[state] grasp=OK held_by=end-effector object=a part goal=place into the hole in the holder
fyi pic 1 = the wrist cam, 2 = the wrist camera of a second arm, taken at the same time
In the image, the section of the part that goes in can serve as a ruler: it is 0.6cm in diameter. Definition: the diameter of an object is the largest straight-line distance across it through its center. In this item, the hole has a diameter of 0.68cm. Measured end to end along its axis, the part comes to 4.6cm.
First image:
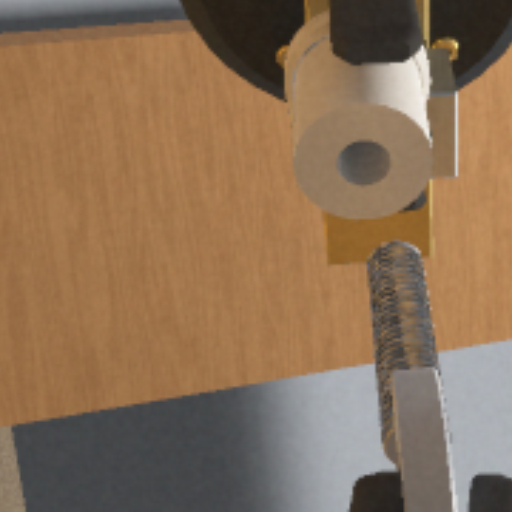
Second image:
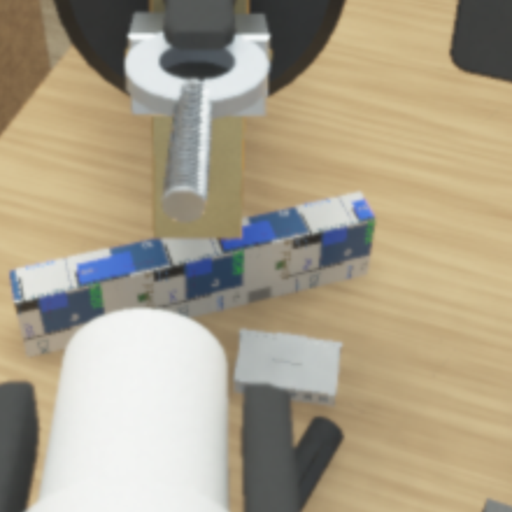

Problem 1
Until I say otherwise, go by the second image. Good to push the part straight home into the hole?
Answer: Not yet. Move the part 3 mm to the left and 3 mm away from the viewer. Then push it straight in.
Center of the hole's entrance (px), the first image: (364, 163)
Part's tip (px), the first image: (394, 262)
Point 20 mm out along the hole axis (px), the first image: (371, 259)
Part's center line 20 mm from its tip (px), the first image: (410, 390)
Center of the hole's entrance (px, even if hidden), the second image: (145, 368)
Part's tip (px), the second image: (183, 205)
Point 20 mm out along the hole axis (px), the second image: (155, 246)
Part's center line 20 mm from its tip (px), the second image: (192, 120)
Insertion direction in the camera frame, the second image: [0.00, 0.55, -0.84]
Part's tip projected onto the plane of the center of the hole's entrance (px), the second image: (177, 353)
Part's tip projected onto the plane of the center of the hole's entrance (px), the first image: (382, 139)
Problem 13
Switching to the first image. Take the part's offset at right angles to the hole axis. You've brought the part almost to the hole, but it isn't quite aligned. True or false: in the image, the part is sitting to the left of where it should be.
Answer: False
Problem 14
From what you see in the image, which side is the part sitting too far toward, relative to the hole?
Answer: The right
